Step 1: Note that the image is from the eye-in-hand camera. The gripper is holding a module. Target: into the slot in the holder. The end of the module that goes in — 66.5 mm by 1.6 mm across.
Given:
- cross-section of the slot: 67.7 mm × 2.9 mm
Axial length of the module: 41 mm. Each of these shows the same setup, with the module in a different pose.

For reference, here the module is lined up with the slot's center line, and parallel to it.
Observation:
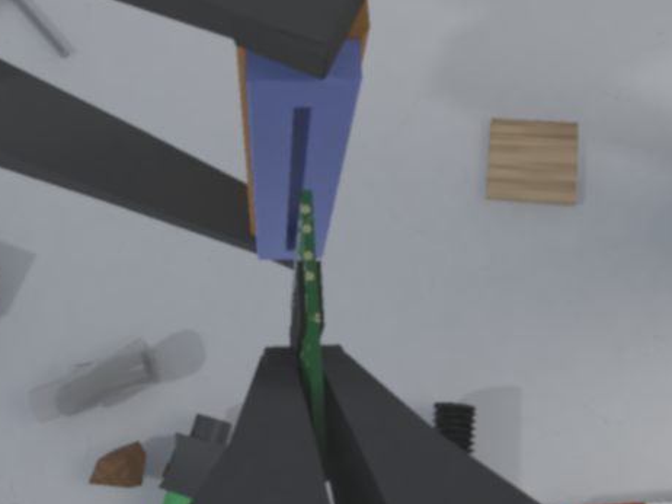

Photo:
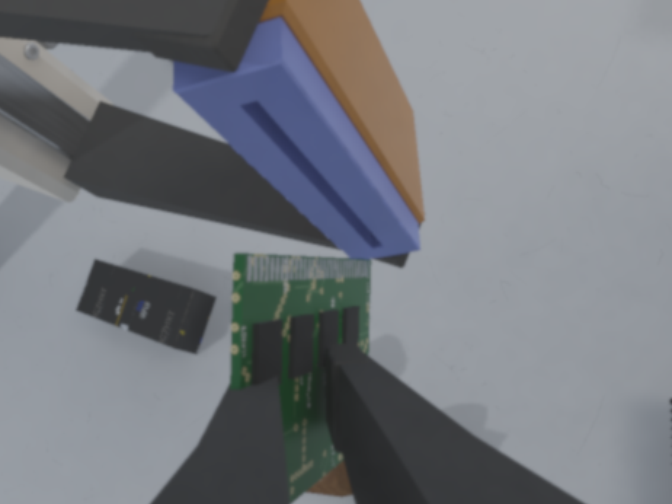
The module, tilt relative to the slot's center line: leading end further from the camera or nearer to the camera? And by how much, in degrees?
19° nearer

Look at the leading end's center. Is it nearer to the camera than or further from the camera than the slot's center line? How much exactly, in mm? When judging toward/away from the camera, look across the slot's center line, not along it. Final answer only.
1.3 mm further

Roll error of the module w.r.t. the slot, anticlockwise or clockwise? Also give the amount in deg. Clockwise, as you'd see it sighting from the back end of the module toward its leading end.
1° clockwise
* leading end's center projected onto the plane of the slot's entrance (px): [316, 195]
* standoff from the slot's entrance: 12.3 mm

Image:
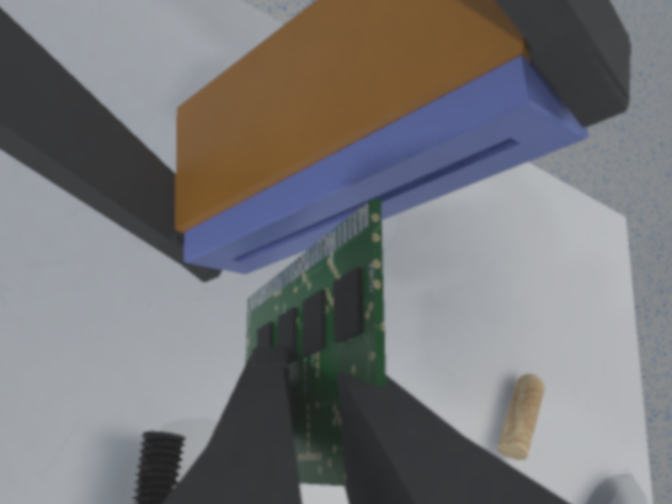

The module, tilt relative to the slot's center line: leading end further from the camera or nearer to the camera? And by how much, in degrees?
1° nearer

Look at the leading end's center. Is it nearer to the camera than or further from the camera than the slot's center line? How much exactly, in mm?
10.5 mm further

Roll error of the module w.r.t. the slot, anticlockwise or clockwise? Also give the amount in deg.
22° anticlockwise
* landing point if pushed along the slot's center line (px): [298, 236]
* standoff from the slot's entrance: 4.8 mm

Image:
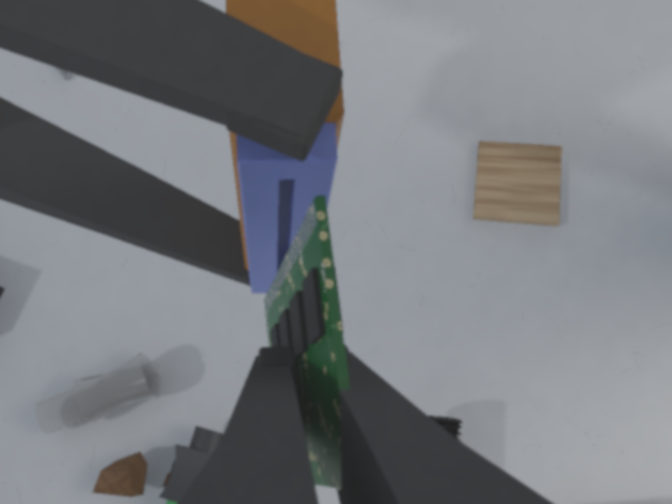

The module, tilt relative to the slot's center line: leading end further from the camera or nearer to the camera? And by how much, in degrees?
3° nearer

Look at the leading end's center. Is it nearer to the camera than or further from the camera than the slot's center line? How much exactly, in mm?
18.4 mm nearer

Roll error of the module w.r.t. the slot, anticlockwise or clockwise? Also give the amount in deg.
7° clockwise
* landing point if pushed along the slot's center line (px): [285, 212]
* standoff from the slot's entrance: 9.7 mm
